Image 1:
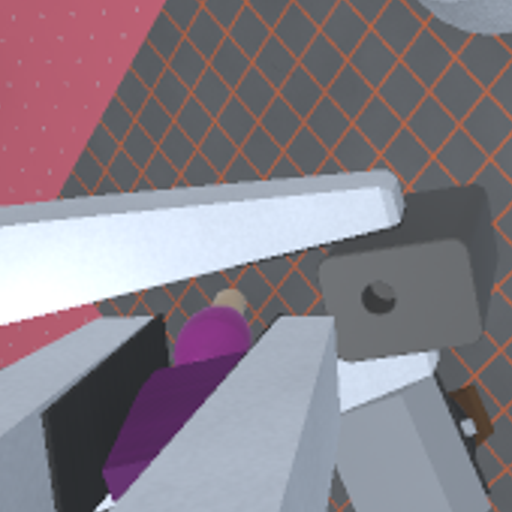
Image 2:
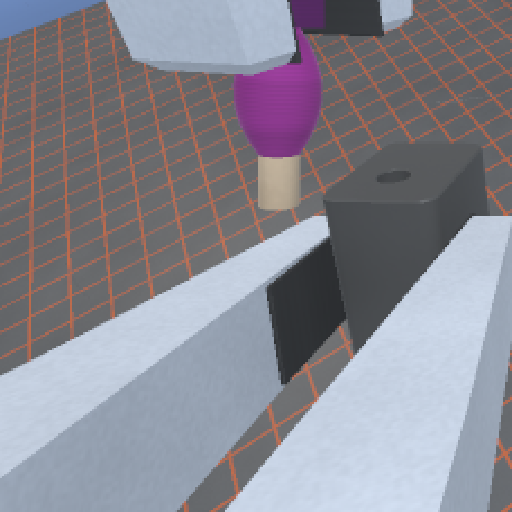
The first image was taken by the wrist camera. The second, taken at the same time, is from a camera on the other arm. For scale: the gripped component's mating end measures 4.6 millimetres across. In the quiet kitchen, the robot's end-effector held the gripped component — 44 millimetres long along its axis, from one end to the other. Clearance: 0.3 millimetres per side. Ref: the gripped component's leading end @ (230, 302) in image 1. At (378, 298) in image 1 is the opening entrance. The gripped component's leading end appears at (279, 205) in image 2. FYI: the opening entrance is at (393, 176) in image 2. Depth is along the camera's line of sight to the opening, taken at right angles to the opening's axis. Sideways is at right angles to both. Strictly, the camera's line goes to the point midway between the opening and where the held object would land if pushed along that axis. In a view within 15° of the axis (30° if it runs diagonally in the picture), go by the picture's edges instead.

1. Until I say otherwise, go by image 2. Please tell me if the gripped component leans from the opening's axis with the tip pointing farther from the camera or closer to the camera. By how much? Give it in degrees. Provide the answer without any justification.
6° closer

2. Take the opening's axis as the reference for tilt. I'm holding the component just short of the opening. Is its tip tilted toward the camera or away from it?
Toward the camera.

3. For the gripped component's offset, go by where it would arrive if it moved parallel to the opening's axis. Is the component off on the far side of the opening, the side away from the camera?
No

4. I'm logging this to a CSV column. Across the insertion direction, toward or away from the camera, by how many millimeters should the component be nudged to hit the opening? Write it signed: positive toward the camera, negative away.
-15

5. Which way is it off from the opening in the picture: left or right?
Left

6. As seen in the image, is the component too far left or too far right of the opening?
Too far left

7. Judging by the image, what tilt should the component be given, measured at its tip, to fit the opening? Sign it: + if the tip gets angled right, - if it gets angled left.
10°
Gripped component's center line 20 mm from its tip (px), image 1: (207, 364)
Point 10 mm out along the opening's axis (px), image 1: (365, 323)
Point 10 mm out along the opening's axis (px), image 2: (384, 116)
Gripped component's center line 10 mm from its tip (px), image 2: (279, 128)
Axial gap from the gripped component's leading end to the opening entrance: 5 mm
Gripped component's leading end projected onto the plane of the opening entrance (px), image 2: (287, 239)
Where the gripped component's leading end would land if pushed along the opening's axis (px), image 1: (241, 290)
